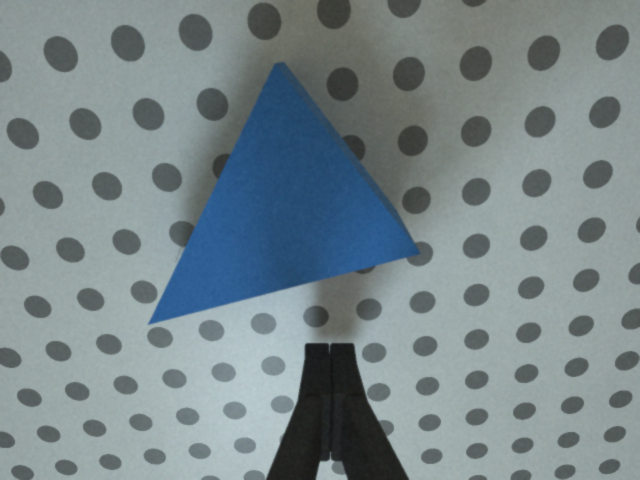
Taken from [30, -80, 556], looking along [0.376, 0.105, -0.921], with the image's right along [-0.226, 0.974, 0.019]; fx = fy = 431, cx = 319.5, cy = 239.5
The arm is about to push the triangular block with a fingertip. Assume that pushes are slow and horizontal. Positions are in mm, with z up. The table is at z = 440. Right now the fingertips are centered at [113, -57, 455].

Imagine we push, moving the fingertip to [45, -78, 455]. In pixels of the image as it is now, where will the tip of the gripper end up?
[309, 128]

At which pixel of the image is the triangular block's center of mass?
[282, 203]

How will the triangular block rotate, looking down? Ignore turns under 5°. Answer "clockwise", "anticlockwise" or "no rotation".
anticlockwise
